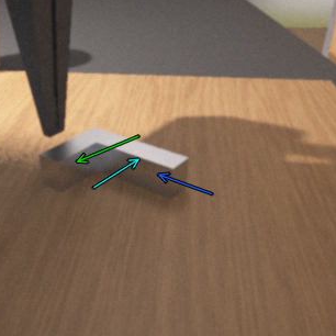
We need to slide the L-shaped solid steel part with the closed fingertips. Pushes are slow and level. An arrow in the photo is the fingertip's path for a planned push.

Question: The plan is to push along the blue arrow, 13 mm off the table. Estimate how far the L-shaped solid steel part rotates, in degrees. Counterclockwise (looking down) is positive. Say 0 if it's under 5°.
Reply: 0
